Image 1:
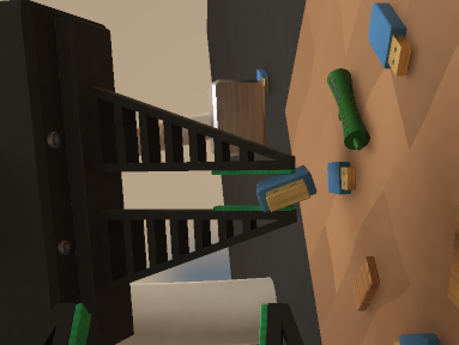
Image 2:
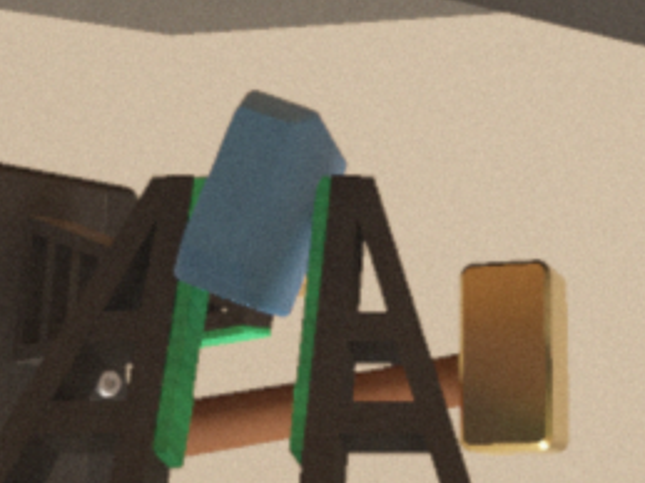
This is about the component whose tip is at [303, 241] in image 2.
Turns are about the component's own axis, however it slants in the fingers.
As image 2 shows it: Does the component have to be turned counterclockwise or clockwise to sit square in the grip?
counterclockwise
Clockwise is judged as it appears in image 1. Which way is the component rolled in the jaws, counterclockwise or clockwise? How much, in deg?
counterclockwise, 19 degrees
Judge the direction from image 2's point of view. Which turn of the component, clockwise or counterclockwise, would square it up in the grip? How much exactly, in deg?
counterclockwise, 19 degrees
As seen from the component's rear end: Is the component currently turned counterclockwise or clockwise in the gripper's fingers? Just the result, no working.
clockwise
